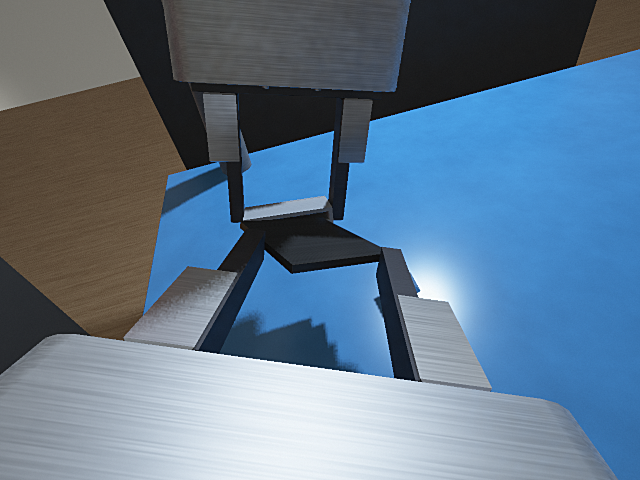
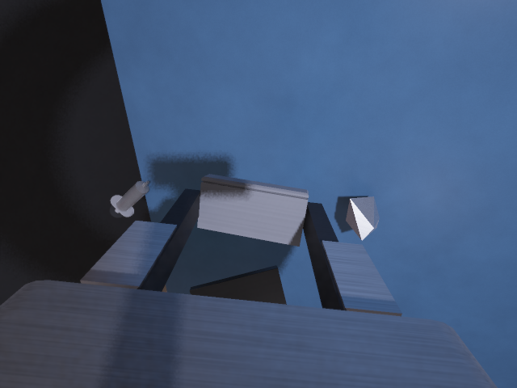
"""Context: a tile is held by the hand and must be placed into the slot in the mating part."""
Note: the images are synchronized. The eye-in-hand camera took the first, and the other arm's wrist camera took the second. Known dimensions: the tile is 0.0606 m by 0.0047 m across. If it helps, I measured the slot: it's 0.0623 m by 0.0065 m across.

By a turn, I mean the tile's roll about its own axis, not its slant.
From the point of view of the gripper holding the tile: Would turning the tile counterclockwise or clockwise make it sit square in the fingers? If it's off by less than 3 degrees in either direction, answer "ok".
ok
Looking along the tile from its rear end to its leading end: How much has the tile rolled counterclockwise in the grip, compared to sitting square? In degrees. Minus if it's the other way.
2
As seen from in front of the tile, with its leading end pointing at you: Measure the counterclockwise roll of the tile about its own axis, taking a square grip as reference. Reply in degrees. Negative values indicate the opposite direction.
-2
